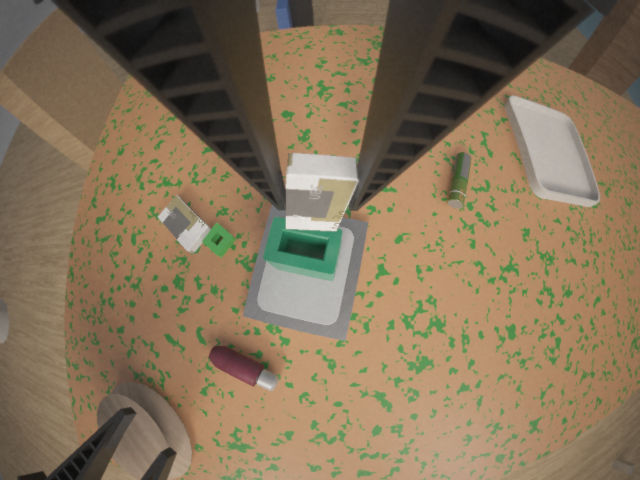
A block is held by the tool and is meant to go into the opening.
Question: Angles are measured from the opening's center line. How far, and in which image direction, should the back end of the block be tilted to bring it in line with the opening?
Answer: 11° to the left
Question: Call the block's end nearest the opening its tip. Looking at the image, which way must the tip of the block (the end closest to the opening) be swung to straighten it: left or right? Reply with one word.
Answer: right
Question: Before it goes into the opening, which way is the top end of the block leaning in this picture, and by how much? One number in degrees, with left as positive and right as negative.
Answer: -11°
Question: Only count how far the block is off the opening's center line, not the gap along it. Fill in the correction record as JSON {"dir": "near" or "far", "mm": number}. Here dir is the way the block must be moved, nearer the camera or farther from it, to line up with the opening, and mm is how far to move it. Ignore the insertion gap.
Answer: {"dir": "near", "mm": 5}
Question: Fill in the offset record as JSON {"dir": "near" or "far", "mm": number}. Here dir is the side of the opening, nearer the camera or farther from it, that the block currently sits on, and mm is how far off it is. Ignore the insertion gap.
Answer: {"dir": "far", "mm": 5}
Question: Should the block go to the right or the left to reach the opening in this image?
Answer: The left
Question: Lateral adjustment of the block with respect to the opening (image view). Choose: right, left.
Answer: Left
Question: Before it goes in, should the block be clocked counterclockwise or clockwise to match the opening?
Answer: clockwise
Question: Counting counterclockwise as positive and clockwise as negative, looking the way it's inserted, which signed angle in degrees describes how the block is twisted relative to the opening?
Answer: 12°
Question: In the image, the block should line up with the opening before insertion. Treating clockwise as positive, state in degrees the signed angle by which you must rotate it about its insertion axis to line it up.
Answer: +12°
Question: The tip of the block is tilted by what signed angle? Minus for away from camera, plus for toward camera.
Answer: +2°
